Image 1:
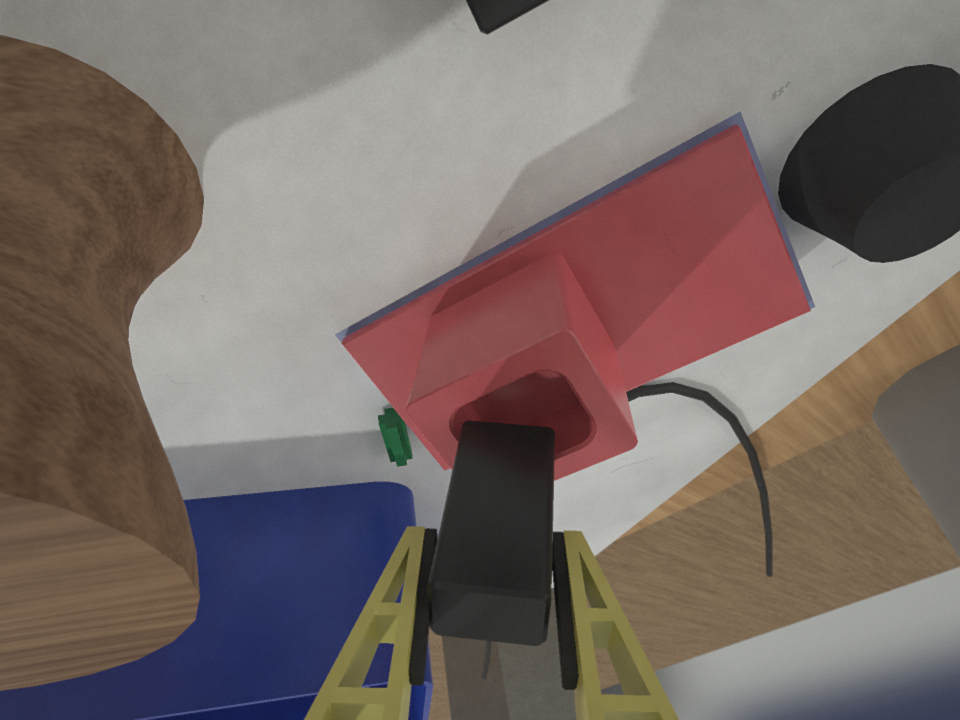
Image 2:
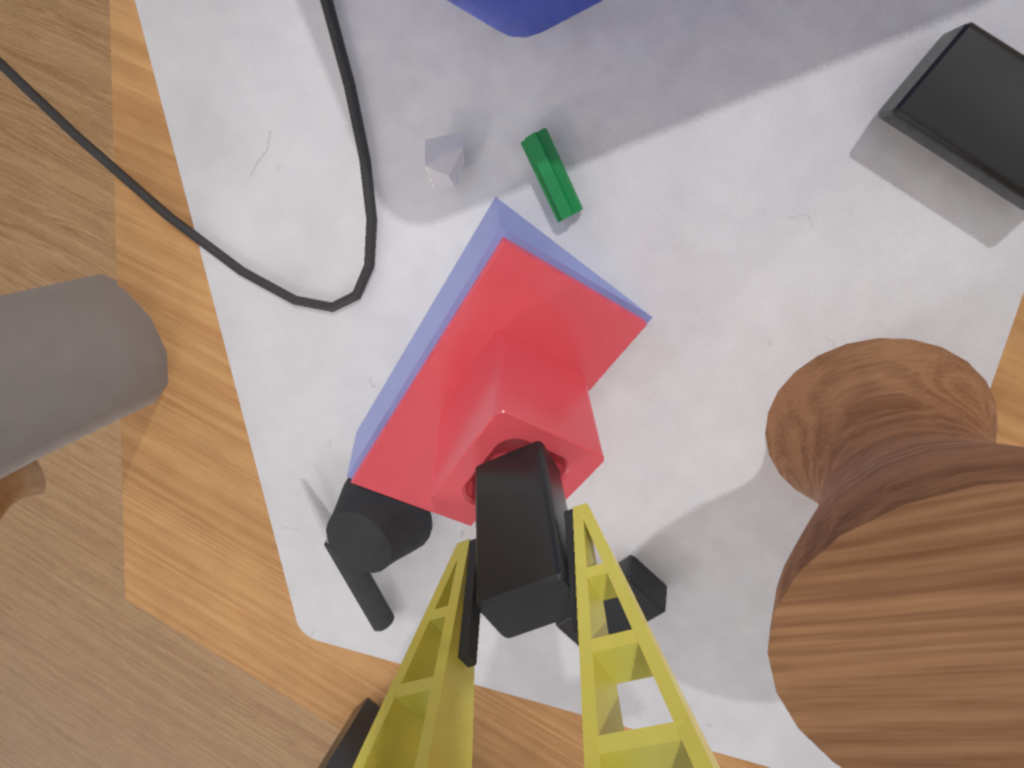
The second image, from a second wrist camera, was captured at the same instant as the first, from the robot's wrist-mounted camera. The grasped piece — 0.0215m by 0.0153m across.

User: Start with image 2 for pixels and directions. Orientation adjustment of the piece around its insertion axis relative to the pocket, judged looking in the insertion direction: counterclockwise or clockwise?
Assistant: counterclockwise

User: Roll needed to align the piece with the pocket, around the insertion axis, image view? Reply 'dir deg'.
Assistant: ccw 32

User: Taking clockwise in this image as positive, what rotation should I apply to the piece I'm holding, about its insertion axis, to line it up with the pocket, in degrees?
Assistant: -32°

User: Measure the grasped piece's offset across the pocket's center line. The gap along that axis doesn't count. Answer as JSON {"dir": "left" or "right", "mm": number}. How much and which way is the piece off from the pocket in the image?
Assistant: {"dir": "right", "mm": 0.9}

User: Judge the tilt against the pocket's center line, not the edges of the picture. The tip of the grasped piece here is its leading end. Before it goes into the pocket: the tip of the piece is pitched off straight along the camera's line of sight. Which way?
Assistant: Away from the lens

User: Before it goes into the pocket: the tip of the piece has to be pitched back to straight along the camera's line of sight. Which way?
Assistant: Toward the lens

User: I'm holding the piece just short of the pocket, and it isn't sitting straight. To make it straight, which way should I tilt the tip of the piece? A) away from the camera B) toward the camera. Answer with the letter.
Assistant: B

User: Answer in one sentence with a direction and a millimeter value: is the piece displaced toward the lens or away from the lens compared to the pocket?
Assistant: It is displaced 6.0 mm toward the lens.

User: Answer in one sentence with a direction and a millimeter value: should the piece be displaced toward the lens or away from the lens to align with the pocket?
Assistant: It should be displaced 6.0 mm away from the lens.

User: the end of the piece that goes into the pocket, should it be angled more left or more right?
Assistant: right

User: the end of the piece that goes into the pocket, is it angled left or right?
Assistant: left

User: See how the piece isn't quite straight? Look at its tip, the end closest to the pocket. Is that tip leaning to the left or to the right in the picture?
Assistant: Left
